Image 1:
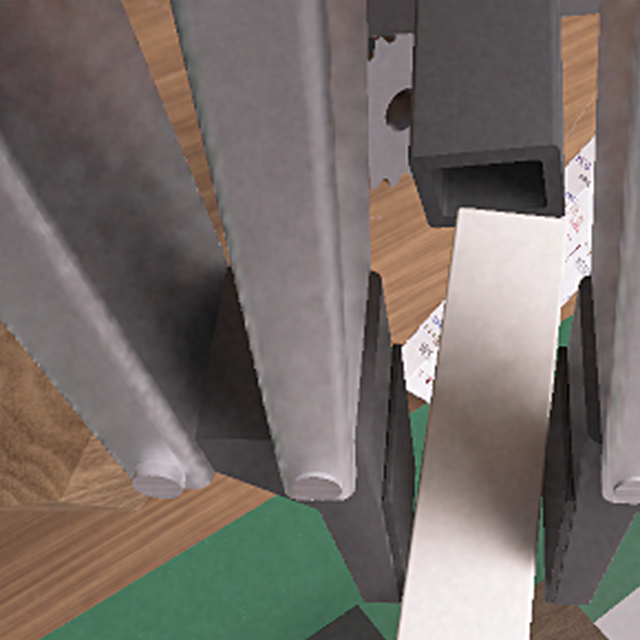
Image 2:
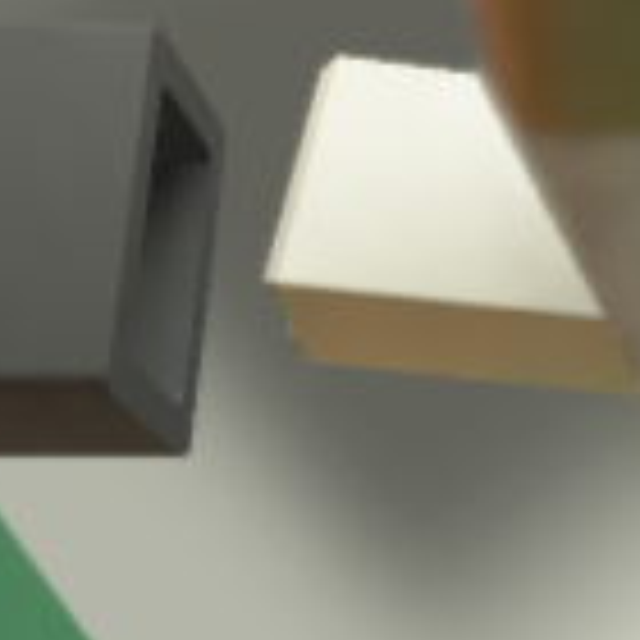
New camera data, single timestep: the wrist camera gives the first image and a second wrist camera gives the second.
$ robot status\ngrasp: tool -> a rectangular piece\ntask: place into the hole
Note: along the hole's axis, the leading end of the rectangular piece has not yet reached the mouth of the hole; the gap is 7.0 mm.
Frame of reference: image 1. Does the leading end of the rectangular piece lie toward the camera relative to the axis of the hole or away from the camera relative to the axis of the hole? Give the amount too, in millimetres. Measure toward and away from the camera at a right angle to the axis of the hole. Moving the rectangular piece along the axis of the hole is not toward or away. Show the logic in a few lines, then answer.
Image 1: tip at [512, 231], hole at [490, 189]
Image 2: tip at [306, 207], hole at [172, 247]
Let g be the gap along the axis, d the offset away from image 1's camera, and s the offset to the right in image 1
s ≈ 3.4 mm
In image 1 it looks 5.9 mm out along the axis: 0.77 g + 0.63 d - 0.01 s = 5.9
In image 2 it looks 7.4 mm out along the axis: 0.96 g + 0.24 d + 0.13 s = 7.4
Solving: g = 7.0 mm, d = 0.8 mm
Answer: Away, 0.8 mm
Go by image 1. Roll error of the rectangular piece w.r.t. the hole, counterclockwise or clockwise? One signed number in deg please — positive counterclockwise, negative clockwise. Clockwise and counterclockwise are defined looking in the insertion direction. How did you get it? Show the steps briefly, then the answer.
Across its tip, its midline runs from [463, 225] to [561, 236]
Matched to the hole, that would run from [464, 230] to [561, 231]
So it's rolled about 9° clockwise
Answer: -9
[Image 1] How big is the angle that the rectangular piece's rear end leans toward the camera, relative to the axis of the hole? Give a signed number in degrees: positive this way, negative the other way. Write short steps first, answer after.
Tip at [512, 231]
50 mm back along its center line: [475, 544]
If it were straight, that would be at [512, 545]
The difference has a component of 0.9 px away from the camera
At about 2.16 px/mm, that's 0.9 / 2.16 = 0.4 mm
Its rear end leans asin(0.4 / 50) = 0° that way
Answer: 0
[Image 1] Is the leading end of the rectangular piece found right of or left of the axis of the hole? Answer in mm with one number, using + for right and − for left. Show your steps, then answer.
Tip at [512, 231], hole at [490, 189]
Gap along the axis ≈ 7.0 mm
Pushed straight in, it lands at [512, 192]
Its miss has a component of 22.3 px right
Scale that way ≈ 6.49 px/mm
Offset = 22.3 / 6.49 = 3.4 mm
Answer: +3.4
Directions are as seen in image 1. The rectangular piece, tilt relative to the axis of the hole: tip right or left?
Right
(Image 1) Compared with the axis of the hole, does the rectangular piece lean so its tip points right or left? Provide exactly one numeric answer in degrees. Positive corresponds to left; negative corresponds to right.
-6
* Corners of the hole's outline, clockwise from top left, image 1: [428, 169], [542, 159], [547, 208], [442, 216]
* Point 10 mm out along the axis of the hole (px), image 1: [489, 244]
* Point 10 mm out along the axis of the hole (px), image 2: [350, 252]
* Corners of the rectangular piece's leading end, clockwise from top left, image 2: [321, 67], [345, 145], [292, 347], [262, 278]
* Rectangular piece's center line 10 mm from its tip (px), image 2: [474, 227]
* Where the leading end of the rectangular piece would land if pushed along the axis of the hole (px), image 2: [184, 204]
